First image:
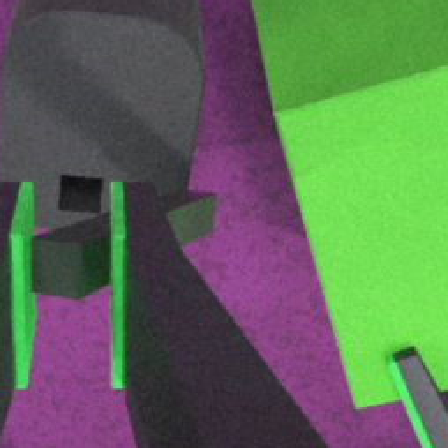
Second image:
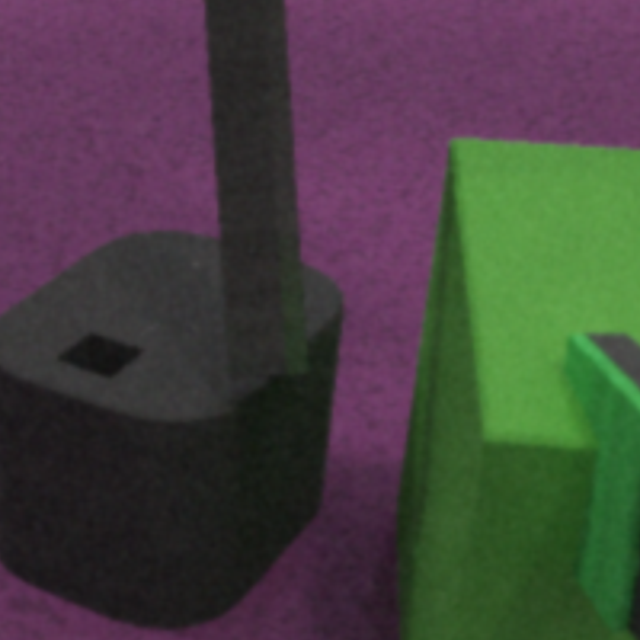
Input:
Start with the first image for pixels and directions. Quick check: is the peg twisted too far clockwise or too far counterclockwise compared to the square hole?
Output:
counterclockwise
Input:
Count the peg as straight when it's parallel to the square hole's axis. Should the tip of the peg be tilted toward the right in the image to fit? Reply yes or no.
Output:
no
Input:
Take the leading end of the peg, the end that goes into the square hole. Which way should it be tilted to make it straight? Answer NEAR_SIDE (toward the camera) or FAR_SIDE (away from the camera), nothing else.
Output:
NEAR_SIDE
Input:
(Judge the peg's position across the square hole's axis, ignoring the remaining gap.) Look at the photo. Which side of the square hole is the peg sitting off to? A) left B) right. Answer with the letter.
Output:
B
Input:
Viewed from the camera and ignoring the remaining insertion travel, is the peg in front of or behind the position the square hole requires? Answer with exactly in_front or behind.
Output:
behind
